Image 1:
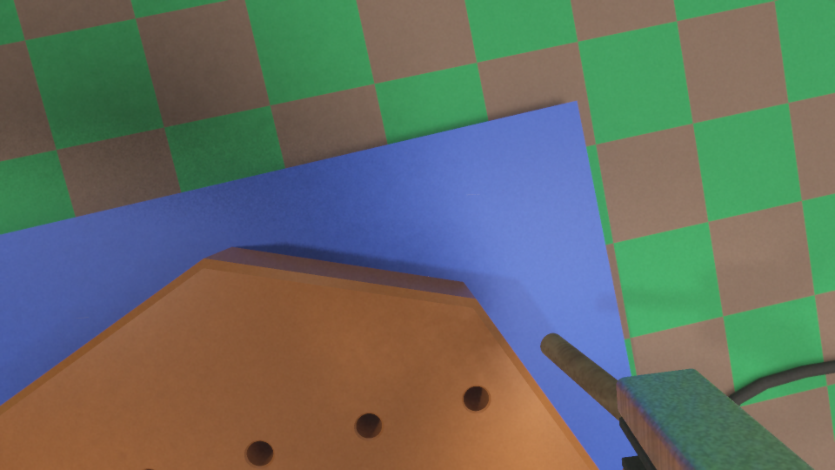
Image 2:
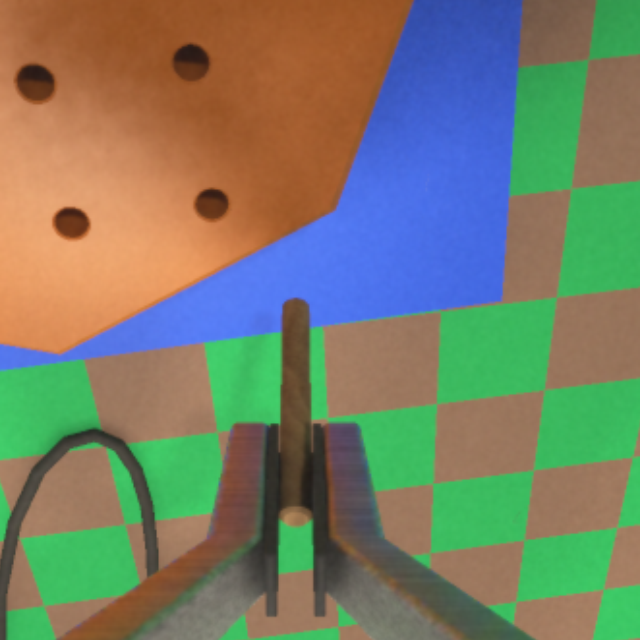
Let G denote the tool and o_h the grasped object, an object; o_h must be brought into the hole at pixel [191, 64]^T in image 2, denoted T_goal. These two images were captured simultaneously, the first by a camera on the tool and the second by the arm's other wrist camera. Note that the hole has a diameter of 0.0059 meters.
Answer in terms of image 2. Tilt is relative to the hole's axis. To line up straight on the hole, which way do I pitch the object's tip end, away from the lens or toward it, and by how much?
Away from the lens, 8°
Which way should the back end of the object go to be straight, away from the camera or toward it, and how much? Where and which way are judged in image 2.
Toward the camera, 8 degrees.
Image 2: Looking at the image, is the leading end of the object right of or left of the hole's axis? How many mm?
Right, 9.8 mm
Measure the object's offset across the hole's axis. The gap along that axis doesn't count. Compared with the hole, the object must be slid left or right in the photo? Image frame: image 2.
Left
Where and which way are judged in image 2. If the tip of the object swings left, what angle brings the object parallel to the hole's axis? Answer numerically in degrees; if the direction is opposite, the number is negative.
8
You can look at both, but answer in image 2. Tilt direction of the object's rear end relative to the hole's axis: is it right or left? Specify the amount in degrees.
Left, 8 deg
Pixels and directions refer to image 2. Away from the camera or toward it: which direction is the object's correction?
Toward the camera.
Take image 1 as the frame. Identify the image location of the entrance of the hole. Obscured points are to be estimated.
(368, 426)
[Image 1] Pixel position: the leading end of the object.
(550, 343)
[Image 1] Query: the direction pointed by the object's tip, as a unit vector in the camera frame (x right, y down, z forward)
[-0.24, -0.19, 0.95]
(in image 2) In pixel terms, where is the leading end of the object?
(295, 306)
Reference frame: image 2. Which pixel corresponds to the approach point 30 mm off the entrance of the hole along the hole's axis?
(200, 141)
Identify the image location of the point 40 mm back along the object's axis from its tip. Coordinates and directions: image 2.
(295, 479)
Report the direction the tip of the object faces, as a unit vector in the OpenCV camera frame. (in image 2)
[0.00, -0.76, 0.65]
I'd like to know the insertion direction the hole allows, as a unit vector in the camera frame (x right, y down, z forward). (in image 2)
[-0.12, -0.64, 0.76]
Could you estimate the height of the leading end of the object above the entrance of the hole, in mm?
10.2 mm
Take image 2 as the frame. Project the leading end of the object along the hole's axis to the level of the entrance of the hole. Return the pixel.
(289, 277)
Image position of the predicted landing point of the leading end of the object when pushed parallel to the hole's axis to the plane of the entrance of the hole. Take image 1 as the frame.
(536, 330)
